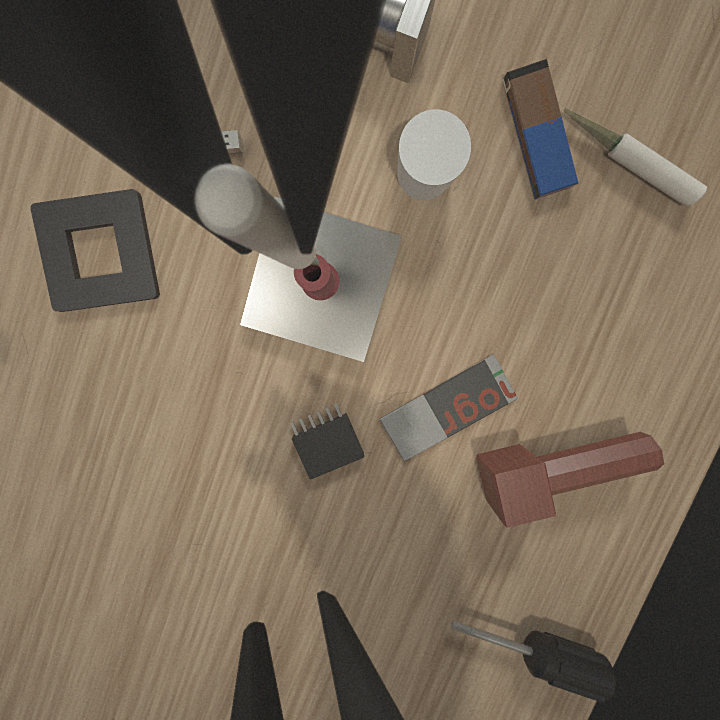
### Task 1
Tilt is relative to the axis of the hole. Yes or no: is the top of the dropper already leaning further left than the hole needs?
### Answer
yes

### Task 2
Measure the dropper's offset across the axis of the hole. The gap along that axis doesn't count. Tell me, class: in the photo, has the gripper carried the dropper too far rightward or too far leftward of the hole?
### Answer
It has carried it too far rightward.

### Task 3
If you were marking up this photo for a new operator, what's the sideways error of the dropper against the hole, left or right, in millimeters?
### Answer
Right, 4.6 mm

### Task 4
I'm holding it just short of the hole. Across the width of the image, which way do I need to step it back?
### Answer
To the left.

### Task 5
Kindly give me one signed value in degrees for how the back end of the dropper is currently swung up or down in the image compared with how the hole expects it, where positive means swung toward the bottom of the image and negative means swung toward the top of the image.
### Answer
+2°
